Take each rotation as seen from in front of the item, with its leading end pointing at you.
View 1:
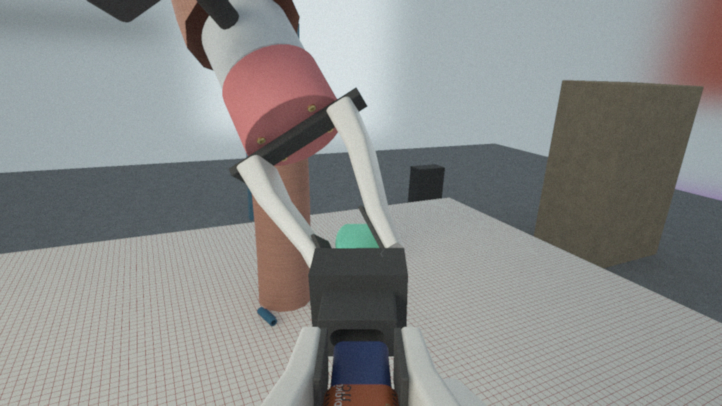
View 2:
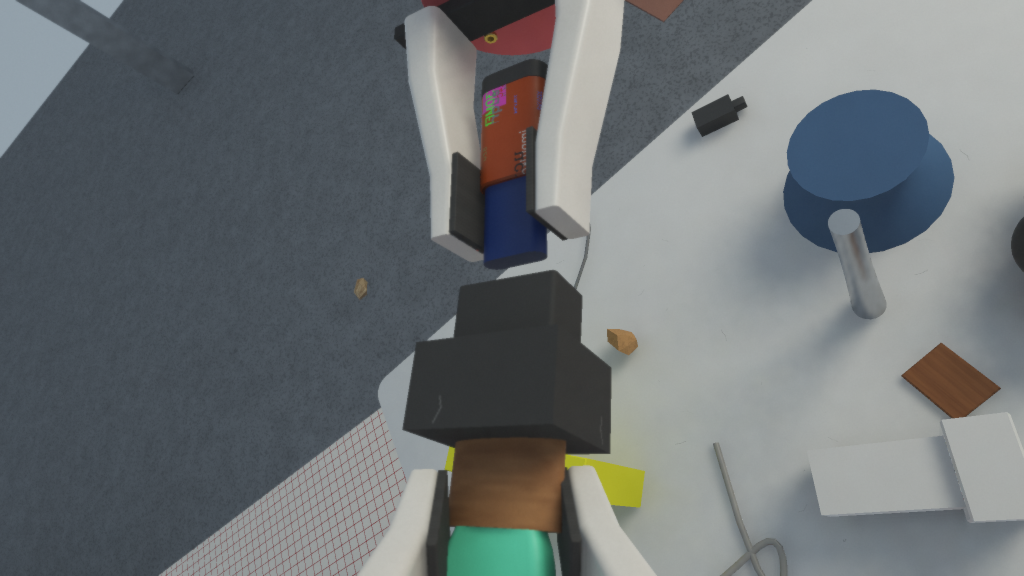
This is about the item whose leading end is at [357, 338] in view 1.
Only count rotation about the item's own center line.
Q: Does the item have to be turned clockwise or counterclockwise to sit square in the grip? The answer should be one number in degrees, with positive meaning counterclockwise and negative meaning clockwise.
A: +30
